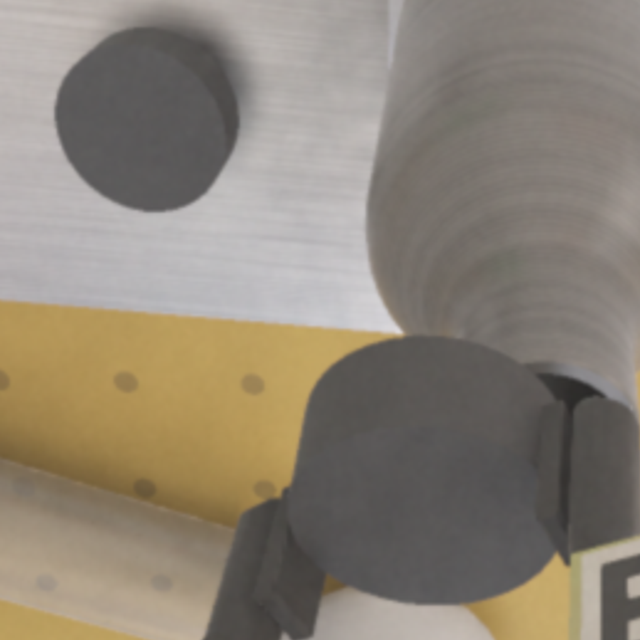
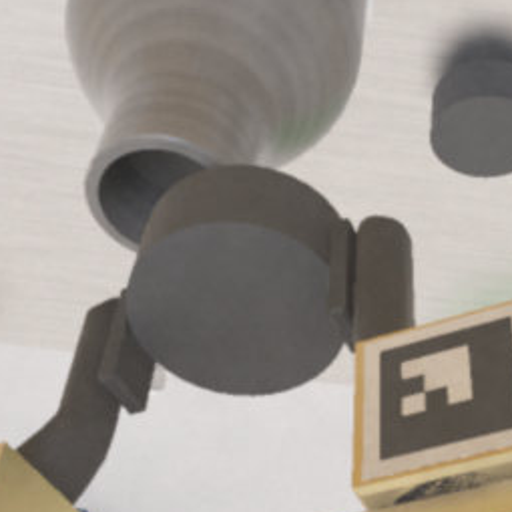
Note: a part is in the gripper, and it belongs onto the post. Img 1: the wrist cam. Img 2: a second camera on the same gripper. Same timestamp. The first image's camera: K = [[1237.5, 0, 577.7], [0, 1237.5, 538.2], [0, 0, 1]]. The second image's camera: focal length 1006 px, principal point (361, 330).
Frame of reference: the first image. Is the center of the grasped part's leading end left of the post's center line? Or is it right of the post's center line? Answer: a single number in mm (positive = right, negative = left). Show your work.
Leading end at (435, 432), post at (545, 436)
Gap along the axis ≈ 3.9 mm
Pushed straight on, it lands at (437, 407)
Its miss has a component of 108.4 px left
Scale that way ≈ 9.6 px/mm
Offset = 108.4 / 9.6 = 11.3 mm
=> -11.3
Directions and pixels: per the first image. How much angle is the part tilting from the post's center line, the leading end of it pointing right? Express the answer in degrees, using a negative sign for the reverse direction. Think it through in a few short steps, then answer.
Leading end at (435, 432)
10 mm back along its center line: (428, 506)
If it were straight, that would be at (430, 499)
The difference has a component of 1.8 px left
At about 10.54 px/mm, that's 1.8 / 10.54 = 0.2 mm
Its tail end leans asin(0.2 / 10) = 1° that way, so its leading end points right
=> 1
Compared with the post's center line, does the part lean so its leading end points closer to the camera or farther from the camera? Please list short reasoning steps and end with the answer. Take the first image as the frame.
If it were straight, the part would be seen about 40° from end-on
It's seen about 46° from end-on
Its tail end leans 46 - 40 = 6° farther from the camera, so its leading end points closer to the camera
=> Closer
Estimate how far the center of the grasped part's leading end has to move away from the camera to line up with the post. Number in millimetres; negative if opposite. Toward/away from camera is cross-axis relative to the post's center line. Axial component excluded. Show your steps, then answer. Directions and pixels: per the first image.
The first image: leading end at (435, 432), post at (545, 436)
The second image: leading end at (250, 253), post at (164, 204)
Let g be the gap along the axis, d the offset away from the first image's camera, and s the offset to the right in the first image
s ≈ -11.3 mm
In the first image it looks -0.7 mm out along the axis: 0.64 g + 0.76 d + 0.05 s = -0.7
In the second image it looks 2.5 mm out along the axis: 0.66 g - 0.72 d + 0.22 s = 2.5
Solving: g = 3.8 mm, d = -3.4 mm
=> 3.4
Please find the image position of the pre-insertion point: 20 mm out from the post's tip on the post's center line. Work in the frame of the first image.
(547, 574)
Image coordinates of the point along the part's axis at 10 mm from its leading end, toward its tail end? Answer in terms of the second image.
(239, 303)
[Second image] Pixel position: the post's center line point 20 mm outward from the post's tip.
(129, 316)
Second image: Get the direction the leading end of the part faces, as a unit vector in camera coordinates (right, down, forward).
[0.04, -0.65, 0.76]
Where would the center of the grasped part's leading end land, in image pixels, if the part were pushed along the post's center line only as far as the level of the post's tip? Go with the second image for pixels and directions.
(254, 233)
